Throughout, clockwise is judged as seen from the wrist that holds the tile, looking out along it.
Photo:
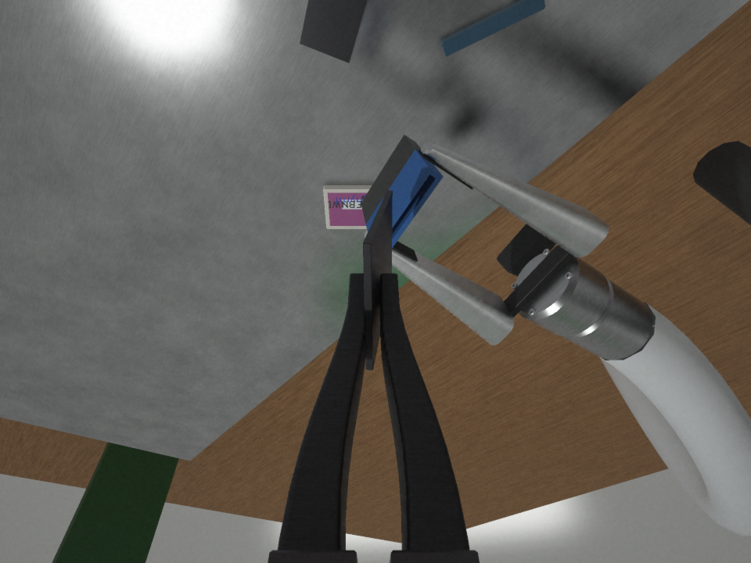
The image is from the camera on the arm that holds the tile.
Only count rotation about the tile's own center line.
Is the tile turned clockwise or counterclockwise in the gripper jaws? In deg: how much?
Counterclockwise, 1°
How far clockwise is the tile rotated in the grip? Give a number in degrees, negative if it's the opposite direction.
-1
